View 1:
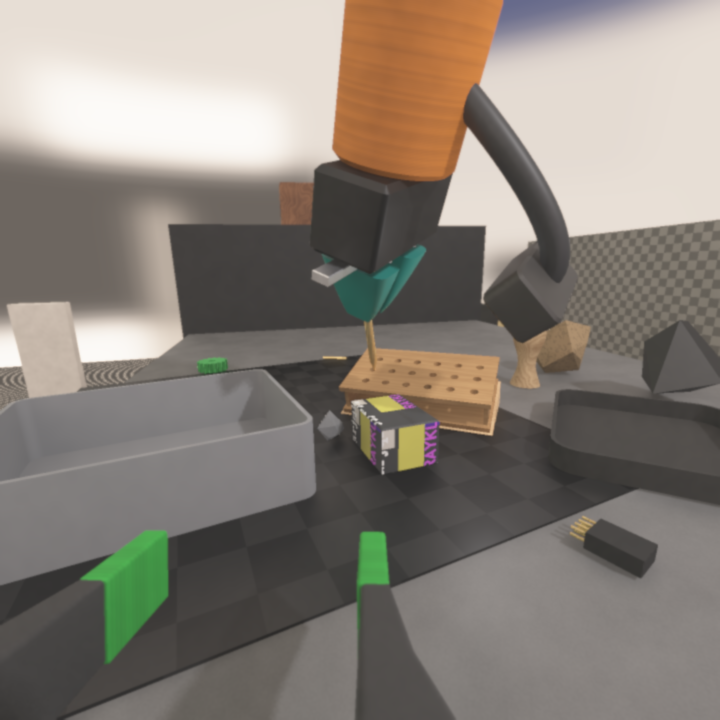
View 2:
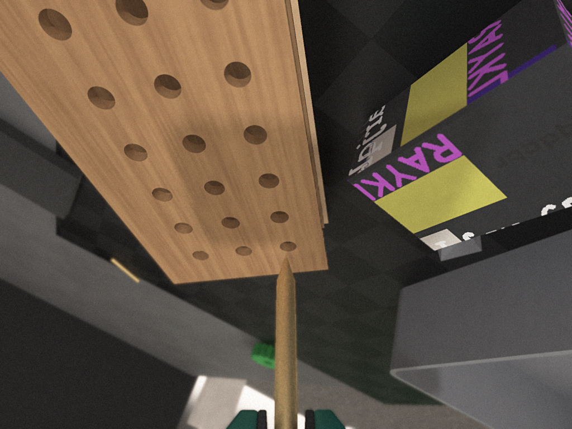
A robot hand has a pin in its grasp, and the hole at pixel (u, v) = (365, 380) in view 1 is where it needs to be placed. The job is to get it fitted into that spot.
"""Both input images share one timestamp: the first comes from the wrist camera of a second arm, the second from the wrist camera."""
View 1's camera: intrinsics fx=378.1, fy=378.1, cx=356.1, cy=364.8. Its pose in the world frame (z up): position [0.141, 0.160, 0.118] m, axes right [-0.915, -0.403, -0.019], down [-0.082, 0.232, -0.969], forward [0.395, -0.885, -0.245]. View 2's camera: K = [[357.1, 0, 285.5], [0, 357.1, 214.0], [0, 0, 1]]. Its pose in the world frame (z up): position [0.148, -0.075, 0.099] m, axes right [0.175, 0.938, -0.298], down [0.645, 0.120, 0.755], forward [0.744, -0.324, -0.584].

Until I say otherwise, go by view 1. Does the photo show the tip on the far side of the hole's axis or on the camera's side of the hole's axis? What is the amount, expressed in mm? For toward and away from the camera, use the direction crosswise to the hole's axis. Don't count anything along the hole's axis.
Camera's side, 4.8 mm
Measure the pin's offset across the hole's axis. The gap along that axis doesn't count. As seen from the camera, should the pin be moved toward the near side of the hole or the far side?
far
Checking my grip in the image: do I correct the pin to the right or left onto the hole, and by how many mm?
Left, 8.2 mm
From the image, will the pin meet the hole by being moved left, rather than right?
Yes
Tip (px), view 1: (374, 370)
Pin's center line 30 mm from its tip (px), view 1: (370, 336)
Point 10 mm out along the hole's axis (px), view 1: (364, 370)
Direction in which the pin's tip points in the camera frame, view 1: [0.14, 0.85, 0.50]
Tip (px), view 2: (285, 257)
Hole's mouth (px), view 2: (288, 246)
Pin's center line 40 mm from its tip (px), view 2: (285, 386)
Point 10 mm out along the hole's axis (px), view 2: (288, 269)
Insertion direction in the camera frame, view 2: [0.00, -0.76, 0.65]
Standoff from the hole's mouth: 11.5 mm
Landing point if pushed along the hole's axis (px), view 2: (285, 230)
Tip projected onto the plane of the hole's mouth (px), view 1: (376, 382)
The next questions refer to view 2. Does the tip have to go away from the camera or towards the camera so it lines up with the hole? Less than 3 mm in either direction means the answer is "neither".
Away
